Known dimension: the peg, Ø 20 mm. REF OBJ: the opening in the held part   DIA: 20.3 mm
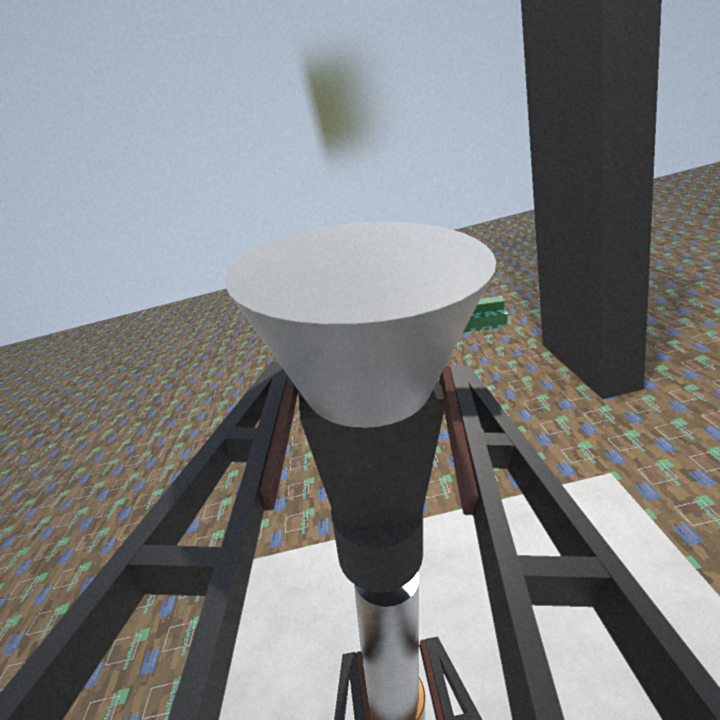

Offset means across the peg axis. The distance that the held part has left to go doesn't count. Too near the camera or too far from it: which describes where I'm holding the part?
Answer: Too near the camera.
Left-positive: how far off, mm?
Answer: 1.2 mm
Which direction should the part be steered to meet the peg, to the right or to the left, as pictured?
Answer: It should be steered to the right.
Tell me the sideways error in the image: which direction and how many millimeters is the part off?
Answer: Left, 1.2 mm
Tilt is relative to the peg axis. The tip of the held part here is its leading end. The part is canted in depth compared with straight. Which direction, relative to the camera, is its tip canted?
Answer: Away from the camera
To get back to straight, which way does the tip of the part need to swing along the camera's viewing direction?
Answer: Toward the camera
